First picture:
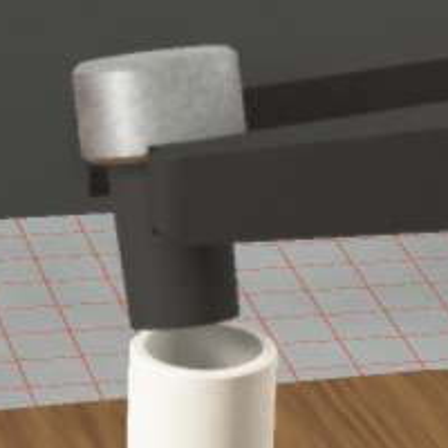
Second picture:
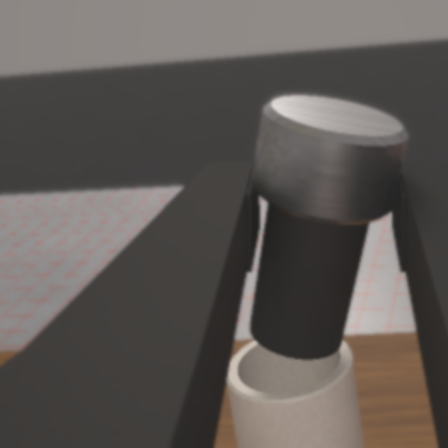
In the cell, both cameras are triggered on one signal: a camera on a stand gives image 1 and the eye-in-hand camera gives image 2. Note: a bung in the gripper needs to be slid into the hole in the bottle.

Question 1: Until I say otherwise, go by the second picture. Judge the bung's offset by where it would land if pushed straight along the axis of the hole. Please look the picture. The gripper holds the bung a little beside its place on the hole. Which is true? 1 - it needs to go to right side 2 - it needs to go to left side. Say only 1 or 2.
2

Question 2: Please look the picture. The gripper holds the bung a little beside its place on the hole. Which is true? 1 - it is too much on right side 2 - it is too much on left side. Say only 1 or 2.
1

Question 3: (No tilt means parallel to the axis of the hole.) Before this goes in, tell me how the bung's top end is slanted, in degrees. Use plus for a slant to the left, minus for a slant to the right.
-17.4°

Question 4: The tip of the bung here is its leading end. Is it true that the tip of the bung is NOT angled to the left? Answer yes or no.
no

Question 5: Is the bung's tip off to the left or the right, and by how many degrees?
The left, 17.4°

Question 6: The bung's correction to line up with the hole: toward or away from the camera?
Toward
